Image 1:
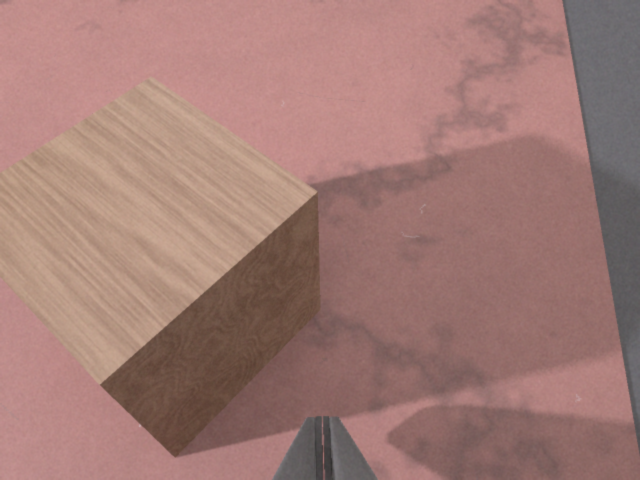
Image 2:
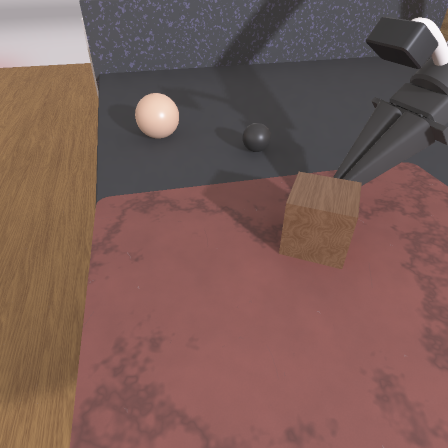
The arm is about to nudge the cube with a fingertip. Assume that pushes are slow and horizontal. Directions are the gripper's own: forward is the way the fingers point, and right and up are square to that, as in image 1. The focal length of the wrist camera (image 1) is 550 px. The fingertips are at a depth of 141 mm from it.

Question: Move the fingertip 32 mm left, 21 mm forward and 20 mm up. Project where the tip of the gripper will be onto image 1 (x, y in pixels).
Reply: (208, 329)

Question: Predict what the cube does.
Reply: It slides along with almost no turn.
